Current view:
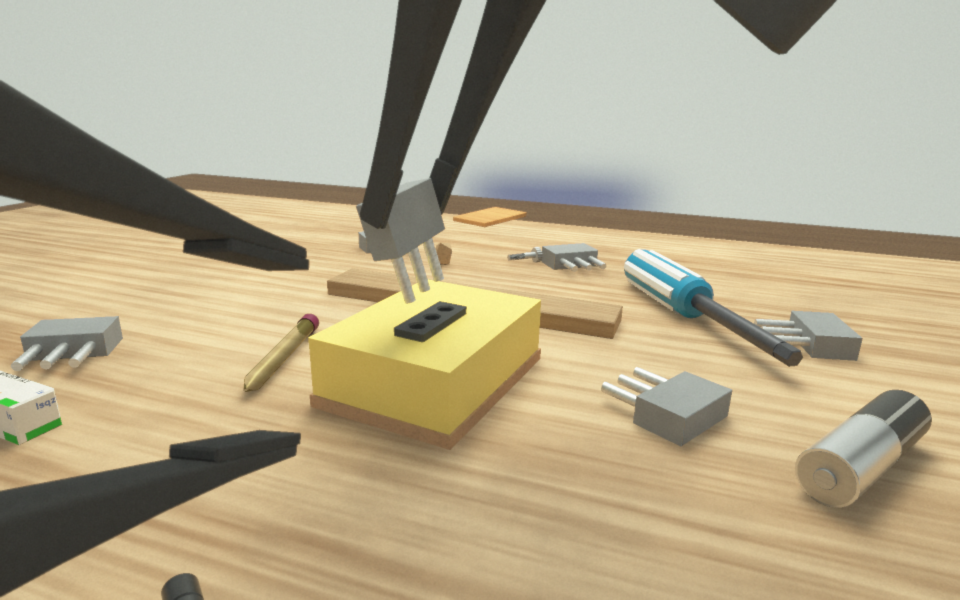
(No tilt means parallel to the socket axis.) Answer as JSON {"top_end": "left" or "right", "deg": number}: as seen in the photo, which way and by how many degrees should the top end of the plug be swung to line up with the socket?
{"top_end": "right", "deg": 16}
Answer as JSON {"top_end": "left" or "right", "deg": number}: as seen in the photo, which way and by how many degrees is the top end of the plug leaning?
{"top_end": "left", "deg": 16}
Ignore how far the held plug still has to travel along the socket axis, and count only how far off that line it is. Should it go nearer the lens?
No
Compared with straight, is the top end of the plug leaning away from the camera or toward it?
Away
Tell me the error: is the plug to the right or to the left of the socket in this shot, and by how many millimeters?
To the left, 2.8 millimeters
